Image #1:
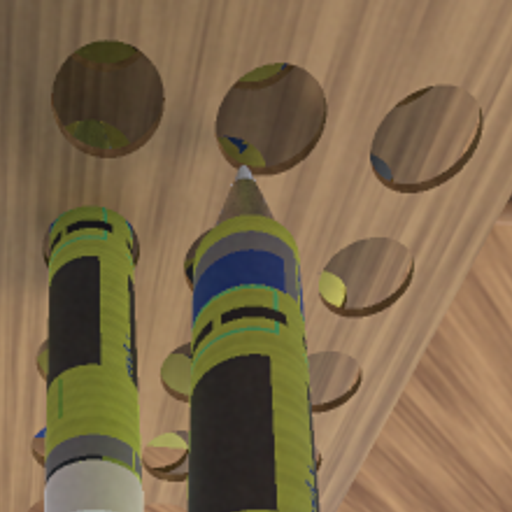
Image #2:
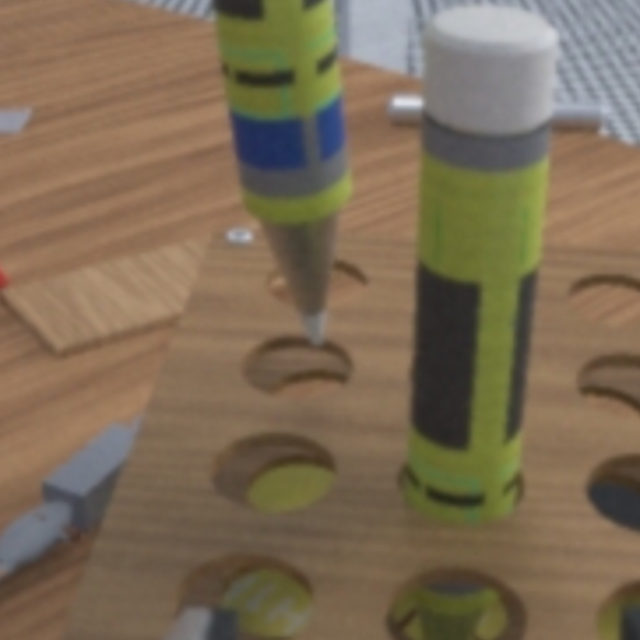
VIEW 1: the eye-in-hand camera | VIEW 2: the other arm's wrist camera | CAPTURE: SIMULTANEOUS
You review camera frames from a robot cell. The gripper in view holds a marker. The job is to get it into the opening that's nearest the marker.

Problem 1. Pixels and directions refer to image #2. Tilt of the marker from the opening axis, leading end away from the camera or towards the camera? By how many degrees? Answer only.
Away, 5°

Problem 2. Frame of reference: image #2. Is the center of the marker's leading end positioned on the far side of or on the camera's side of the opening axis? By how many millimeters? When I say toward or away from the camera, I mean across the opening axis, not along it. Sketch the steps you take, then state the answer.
Image #2: leading end at (316, 341), opening at (297, 365)
Image #1: leading end at (243, 170), opening at (270, 122)
Let g be the gap along the axis, d the offset away from image #2's camera, and s the offset to the right in image #2
s ≈ 3.0 mm
In image #2 it looks 3.6 mm out along the axis: 0.83 g + 0.56 d - 0.01 s = 3.6
In image #1 it looks -5.3 mm across the axis (right is positive): 0.95 d - 0.3 s = -5.3
Solving: g = 7.5 mm, d = -4.6 mm
Answer: Camera's side, 4.6 mm

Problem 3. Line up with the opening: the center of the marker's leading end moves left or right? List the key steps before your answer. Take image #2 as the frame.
Leading end at (316, 341), opening at (297, 365)
Gap along the axis ≈ 7.5 mm
Pushed straight in, it lands at (316, 382)
Its miss has a component of 19.0 px right
Scale that way ≈ 6.38 px/mm
Offset = 19.0 / 6.38 = 3.0 mm
Answer: Left

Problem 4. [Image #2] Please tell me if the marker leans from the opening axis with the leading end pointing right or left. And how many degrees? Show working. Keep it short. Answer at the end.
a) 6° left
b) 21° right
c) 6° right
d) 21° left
Leading end at (316, 341)
50 mm back along its center line: (276, 39)
If it were straight, that would be at (313, 26)
The difference has a component of 37.3 px left
At about 7.6 px/mm, that's 37.3 / 7.6 = 4.9 mm
Its back end leans asin(4.9 / 50) = 6° that way, so its leading end points right
Answer: c
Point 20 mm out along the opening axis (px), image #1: (283, 203)
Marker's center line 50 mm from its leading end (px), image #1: (248, 373)
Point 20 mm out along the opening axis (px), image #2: (295, 255)
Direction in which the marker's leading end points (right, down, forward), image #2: [0.10, 0.78, 0.62]
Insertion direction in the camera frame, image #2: [0.00, 0.83, 0.55]
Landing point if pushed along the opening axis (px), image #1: (239, 141)

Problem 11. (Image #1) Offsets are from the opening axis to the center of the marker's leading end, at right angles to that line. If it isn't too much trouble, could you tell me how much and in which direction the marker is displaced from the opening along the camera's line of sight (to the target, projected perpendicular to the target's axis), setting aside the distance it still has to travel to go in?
1.6 mm away from the camera

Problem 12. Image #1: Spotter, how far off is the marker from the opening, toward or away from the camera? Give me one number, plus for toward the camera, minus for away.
-1.6 mm
